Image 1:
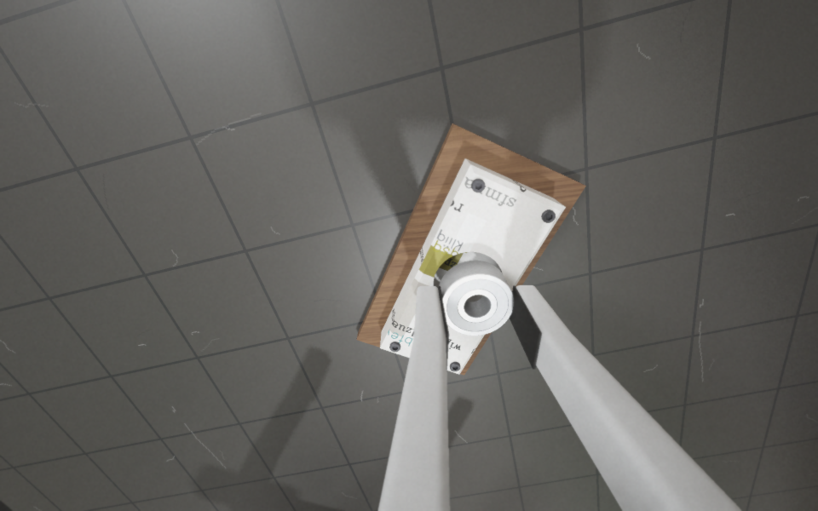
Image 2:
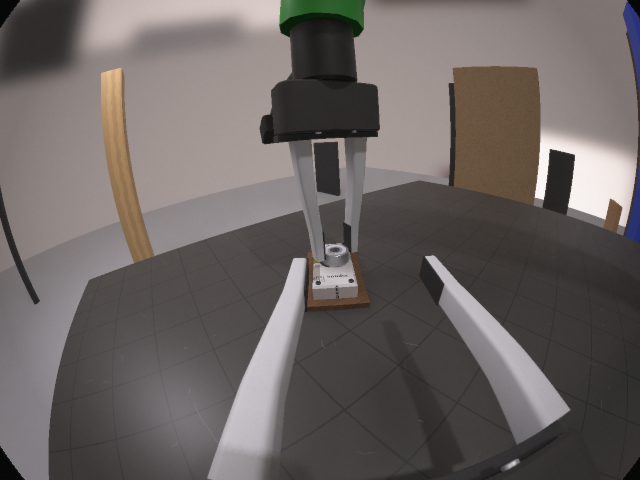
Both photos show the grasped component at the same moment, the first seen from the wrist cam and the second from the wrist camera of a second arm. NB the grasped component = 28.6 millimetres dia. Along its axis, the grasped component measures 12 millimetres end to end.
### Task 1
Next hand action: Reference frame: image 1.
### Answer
Shift the grasped component 0.7 mm left and 2.8 mm toward the camera. Then slide it straight in.
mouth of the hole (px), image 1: (468, 283)
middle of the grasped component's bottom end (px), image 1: (472, 290)
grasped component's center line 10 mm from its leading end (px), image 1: (476, 304)
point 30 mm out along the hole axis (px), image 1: (482, 326)
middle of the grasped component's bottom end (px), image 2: (335, 259)
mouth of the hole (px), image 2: (333, 260)
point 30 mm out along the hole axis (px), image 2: (331, 235)
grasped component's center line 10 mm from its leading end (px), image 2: (335, 251)
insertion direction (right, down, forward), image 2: [0.06, 0.92, 0.40]
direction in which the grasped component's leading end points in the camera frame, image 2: [0.06, 0.92, 0.40]
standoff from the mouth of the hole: 1.9 mm
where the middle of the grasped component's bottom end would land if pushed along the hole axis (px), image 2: (335, 261)
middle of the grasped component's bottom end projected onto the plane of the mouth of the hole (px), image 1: (471, 288)
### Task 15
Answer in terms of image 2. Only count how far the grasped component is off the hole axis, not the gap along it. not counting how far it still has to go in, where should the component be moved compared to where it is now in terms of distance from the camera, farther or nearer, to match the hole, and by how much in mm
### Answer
farther, 1.5 mm
